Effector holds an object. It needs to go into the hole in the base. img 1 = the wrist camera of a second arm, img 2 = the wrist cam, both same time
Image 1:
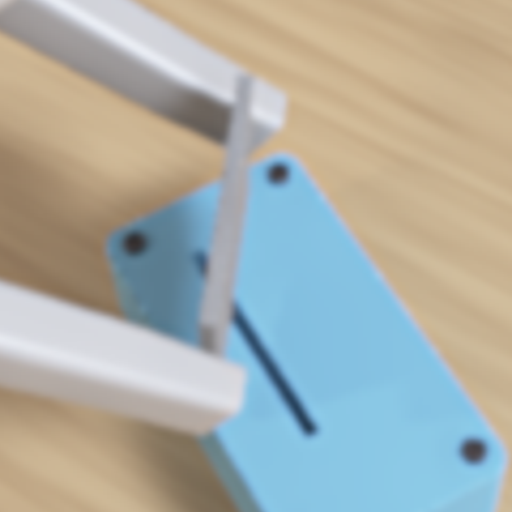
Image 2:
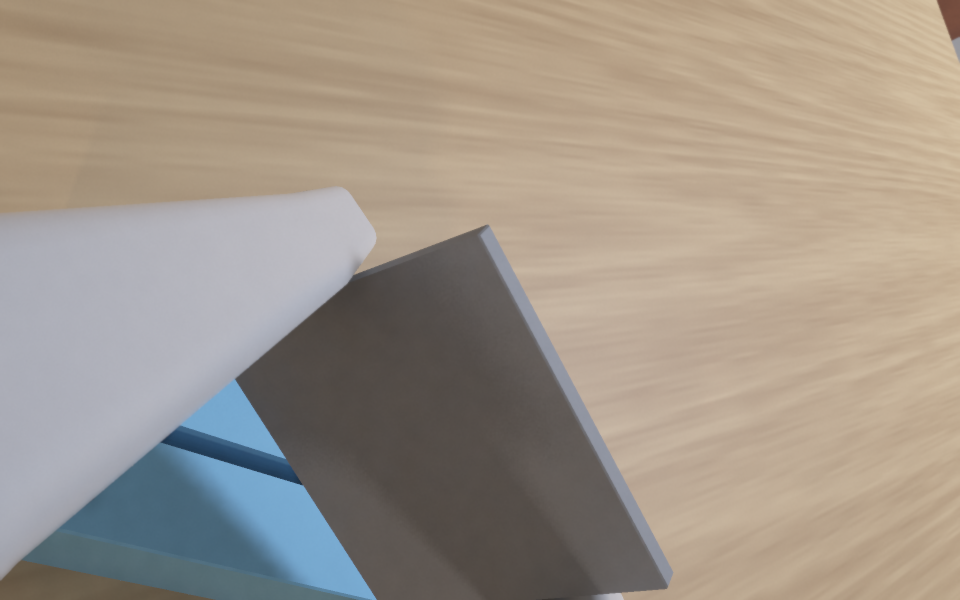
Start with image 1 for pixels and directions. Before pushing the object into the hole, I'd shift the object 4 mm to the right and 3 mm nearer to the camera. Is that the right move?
Not yet. Tilt the object's tail end 3 degrees to the left and 7 degrees further from the camera, pivoting on its leading end. Twist it 36 degrees anticlockwise, as seen from its tail end. Then make that move, and slide it straight in.
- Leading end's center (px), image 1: (225, 306)
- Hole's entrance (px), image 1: (252, 339)
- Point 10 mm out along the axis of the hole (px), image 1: (249, 313)
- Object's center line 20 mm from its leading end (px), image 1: (226, 260)
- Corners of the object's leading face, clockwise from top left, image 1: (234, 197), (248, 199), (215, 423), (201, 421)
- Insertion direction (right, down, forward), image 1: [0.03, 0.56, 0.83]
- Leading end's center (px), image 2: (304, 474)
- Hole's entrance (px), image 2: (300, 474)
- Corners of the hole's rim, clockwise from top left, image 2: (153, 417), (423, 502), (421, 521), (148, 438)
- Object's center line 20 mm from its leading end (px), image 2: (413, 451)
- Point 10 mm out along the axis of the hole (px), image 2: (340, 461)
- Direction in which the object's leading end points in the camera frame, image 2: [-0.78, 0.25, 0.57]
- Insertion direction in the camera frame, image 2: [-0.69, 0.30, 0.67]
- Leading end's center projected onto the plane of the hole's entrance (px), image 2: (270, 484)
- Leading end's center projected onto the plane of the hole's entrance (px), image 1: (228, 328)
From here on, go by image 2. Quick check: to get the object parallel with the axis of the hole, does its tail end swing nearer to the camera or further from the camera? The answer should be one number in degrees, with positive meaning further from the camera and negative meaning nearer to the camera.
-7
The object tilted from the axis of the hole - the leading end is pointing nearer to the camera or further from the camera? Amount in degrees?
7 degrees nearer
